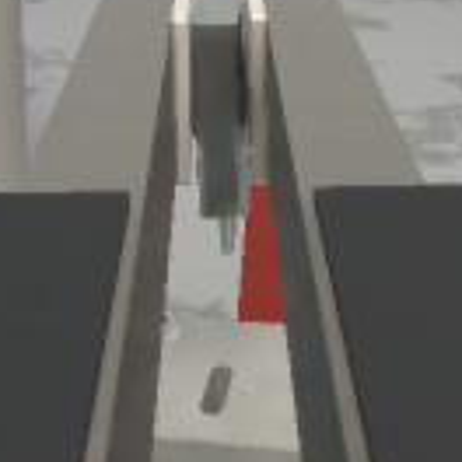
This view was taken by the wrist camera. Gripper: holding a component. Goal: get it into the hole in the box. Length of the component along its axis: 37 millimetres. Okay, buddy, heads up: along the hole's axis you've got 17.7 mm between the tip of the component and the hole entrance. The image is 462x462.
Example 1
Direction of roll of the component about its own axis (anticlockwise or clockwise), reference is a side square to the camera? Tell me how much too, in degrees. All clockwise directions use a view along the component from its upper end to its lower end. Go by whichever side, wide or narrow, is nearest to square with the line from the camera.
4 degrees clockwise

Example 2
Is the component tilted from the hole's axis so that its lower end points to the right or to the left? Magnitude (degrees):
2 degrees right

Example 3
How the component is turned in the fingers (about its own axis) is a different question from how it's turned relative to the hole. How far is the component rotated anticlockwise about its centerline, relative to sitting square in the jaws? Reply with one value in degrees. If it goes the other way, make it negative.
-4

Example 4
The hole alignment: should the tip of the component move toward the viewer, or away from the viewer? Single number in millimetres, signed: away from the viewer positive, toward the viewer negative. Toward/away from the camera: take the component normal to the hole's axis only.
-11

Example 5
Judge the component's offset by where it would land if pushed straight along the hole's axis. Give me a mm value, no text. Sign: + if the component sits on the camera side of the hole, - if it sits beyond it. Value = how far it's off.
-11

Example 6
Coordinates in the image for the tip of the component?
(228,239)

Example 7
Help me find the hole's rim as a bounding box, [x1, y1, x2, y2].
[200, 365, 233, 414]

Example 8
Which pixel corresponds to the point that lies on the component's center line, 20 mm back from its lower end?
(222,116)

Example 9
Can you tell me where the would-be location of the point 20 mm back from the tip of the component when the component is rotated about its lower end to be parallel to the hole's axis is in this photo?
(226,115)

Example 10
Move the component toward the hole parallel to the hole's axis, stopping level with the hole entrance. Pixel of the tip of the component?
(230,345)

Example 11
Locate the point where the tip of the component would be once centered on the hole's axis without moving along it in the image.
(214,275)
